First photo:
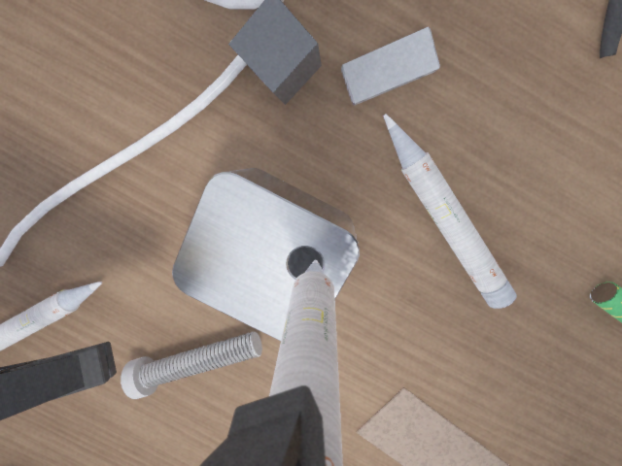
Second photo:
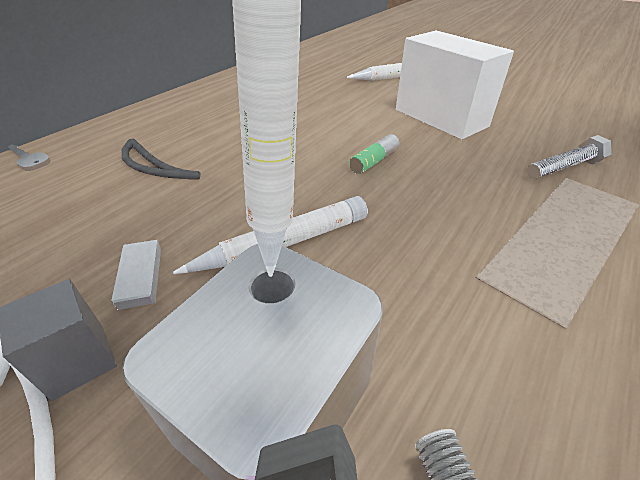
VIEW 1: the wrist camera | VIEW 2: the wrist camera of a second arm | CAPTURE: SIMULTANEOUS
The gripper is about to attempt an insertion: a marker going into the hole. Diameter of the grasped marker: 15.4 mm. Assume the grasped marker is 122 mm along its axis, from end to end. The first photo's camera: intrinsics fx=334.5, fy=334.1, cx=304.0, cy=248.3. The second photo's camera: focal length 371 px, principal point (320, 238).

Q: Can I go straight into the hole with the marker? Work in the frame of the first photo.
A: No. Tilt the marker's back end 2.5° left and 4.1° towards the camera, pivoting on its leading end. Shift the marker 4 mm left and 3 mm away from the camera. Then guide it straight in.
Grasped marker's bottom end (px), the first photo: (315, 261)
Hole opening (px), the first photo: (305, 264)
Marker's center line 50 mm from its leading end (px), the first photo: (310, 323)
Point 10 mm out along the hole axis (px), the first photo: (303, 271)
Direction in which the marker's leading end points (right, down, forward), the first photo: [0.06, -0.34, 0.94]
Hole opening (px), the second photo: (272, 284)
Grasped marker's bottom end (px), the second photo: (270, 275)
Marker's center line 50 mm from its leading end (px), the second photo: (269, 160)
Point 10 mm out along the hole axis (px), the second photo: (269, 266)
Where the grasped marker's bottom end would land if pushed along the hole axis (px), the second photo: (270, 275)
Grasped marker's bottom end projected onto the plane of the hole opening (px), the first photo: (315, 261)
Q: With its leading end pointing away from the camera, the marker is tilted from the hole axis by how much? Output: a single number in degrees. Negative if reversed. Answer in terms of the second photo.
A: -0.1
